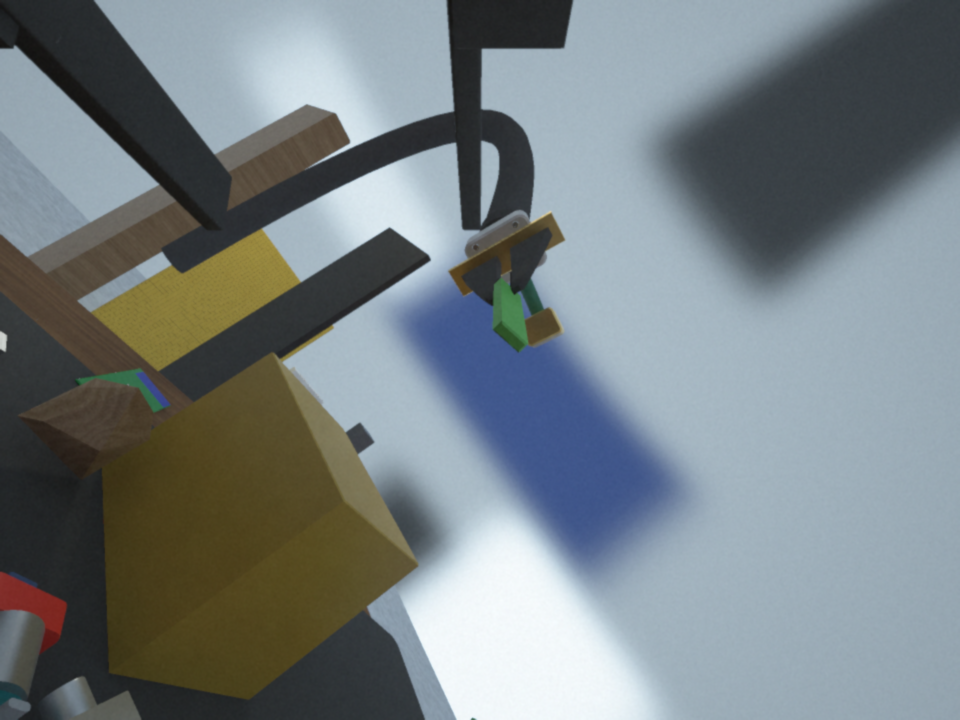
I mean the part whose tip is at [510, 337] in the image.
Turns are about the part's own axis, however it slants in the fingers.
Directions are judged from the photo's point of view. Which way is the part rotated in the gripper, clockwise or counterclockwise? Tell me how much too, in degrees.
counterclockwise, 18°
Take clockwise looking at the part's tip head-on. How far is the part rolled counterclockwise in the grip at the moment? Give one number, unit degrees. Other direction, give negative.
18
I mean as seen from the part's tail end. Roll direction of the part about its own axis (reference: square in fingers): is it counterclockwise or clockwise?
clockwise
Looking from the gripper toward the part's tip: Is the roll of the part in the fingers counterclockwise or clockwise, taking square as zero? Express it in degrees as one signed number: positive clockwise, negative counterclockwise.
18
